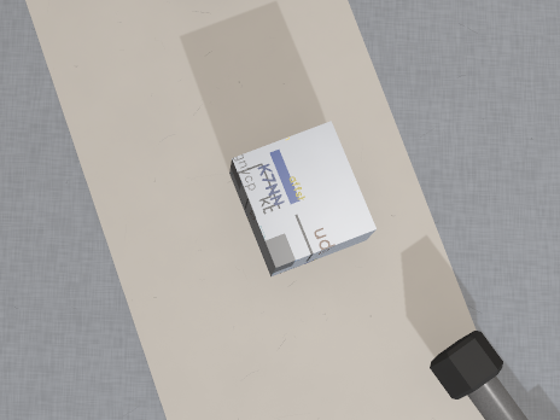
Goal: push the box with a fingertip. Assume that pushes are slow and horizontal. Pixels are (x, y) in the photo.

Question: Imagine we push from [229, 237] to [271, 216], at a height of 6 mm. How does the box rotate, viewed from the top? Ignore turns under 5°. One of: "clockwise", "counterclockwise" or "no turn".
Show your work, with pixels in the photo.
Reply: In the photo, it goes mostly right.
The center of mass is at [300, 200]. Projected to the push's height, it's at [298, 205].
The push's line passes through the center of mass.
Pushing right, through the center of mass, slides it with almost no turn.
Answer: no turn
